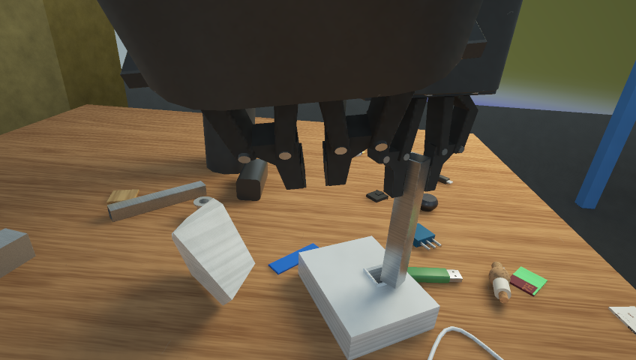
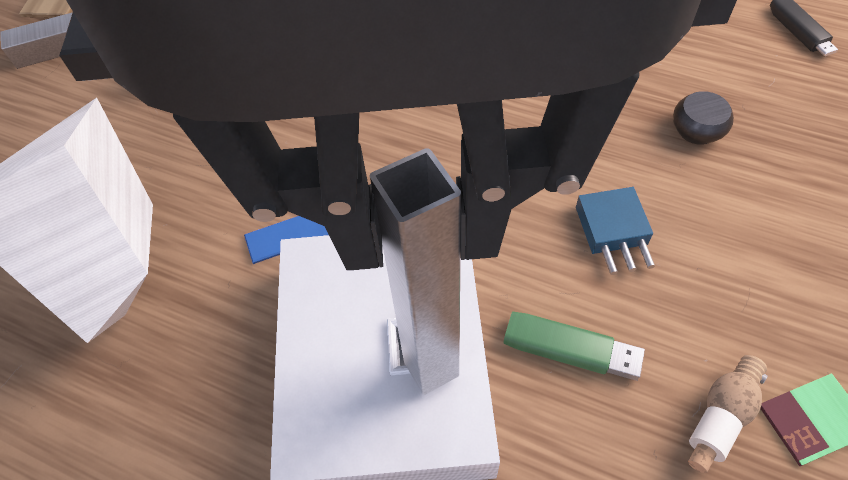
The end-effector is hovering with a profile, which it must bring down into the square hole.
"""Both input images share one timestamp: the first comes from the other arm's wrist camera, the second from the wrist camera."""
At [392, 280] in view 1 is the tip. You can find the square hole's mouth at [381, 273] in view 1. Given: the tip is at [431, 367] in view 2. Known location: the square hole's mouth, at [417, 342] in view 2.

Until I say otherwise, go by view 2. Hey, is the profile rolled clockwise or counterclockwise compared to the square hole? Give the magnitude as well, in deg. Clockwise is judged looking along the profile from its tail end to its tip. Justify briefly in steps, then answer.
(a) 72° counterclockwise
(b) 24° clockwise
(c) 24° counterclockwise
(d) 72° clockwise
Across its tip, its midline runs from [412, 377] to [450, 357]
Matched to the square hole, that would run from [410, 369] to [452, 365]
So it's rolled about 24° counterclockwise
Final answer: c
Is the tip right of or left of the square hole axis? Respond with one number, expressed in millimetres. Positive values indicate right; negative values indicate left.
4.0
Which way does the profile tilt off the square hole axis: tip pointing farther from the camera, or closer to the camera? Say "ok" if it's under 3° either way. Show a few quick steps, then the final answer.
Tip at [431, 367]
50 mm back along its center line: [425, 302]
If it were straight, that would be at [425, 302]
The difference has a component of 0.0 px farther from the camera
At about 3.12 px/mm, that's 0.0 / 3.12 = 0.0 mm
Its tail end leans asin(0.0 / 50) = 0° that way
Final answer: ok
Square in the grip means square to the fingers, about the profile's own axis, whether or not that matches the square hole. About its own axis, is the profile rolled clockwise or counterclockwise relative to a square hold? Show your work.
Across its tip, its midline runs from [412, 377] to [450, 357]
Square in the fingers, that would run from [410, 369] to [452, 365]
So it's rolled about 24° counterclockwise
Final answer: counterclockwise
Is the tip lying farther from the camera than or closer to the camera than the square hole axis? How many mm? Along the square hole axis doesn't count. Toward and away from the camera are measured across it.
closer, 10.3 mm
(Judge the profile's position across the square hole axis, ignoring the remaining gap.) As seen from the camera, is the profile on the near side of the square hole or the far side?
near
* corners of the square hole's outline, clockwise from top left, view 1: [367, 269], [383, 265], [394, 277], [378, 281]
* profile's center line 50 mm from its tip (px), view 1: [402, 227]
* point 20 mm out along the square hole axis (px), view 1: [384, 253]
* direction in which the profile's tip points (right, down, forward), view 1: [-0.06, 0.90, 0.44]
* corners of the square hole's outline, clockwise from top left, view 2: [394, 324], [437, 320], [440, 360], [397, 364]
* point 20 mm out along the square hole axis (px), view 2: [414, 318]
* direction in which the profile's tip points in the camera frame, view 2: [0.04, 0.52, 0.85]
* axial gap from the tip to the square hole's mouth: 0.1 mm
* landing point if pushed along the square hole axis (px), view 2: [431, 367]
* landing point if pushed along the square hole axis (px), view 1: [392, 280]
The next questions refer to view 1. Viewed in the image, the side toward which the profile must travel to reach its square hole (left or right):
Left
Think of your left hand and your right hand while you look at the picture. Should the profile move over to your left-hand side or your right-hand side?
It should move over to the left-hand side.
